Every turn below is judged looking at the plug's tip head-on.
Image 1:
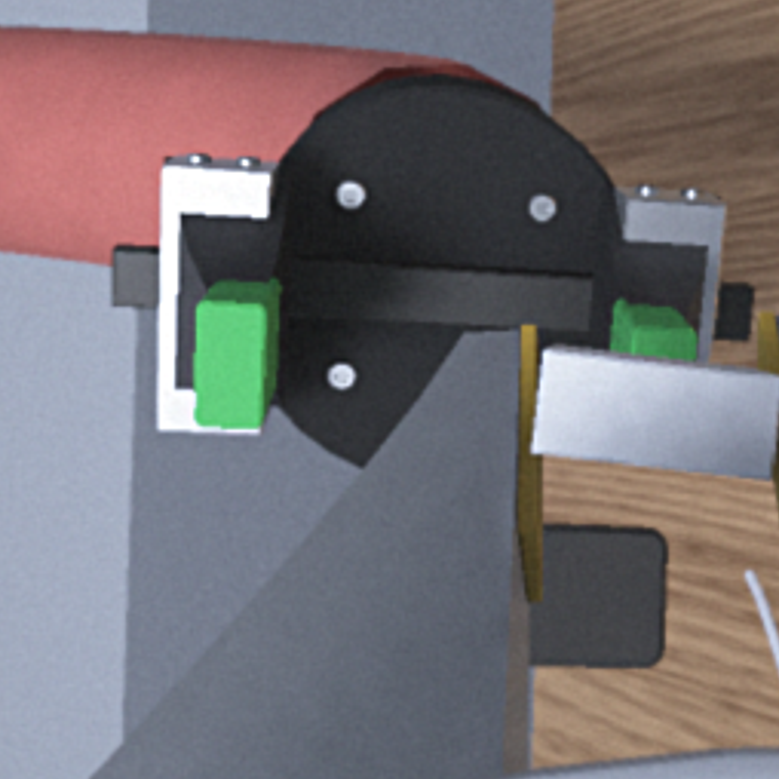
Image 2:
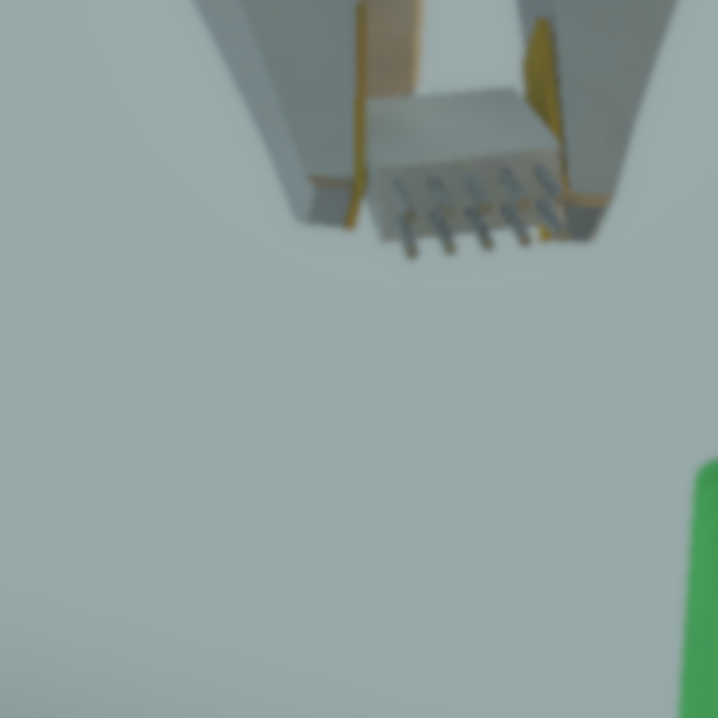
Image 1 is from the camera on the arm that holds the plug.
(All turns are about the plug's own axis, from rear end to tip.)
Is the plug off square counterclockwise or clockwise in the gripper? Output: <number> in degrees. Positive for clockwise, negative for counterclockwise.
-10

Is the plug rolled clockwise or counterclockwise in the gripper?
counterclockwise
